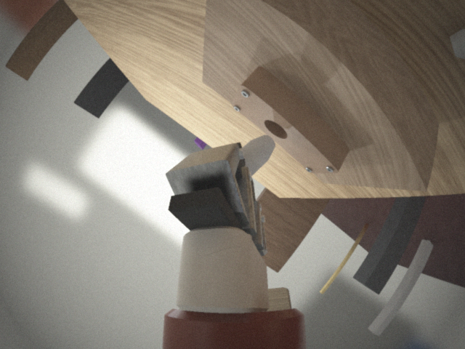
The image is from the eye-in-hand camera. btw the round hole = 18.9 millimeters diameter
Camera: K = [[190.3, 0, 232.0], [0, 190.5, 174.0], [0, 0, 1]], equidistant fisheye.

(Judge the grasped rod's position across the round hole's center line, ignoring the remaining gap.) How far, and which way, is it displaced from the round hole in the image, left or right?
1.1 mm right

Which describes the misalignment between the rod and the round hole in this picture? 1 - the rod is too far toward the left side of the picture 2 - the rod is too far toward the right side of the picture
2

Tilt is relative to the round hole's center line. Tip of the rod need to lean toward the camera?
Yes

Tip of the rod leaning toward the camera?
No

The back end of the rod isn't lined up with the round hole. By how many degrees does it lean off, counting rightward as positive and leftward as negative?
-9°
